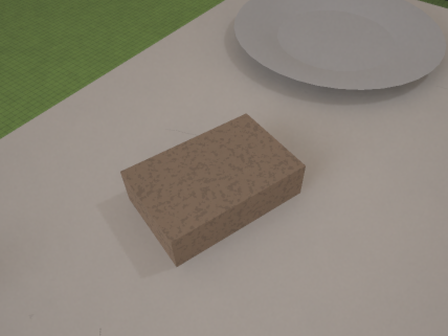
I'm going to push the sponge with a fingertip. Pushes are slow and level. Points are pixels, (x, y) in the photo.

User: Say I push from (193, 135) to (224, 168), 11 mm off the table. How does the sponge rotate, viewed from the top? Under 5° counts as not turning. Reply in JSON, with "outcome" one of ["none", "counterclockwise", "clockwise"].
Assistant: {"outcome": "clockwise"}
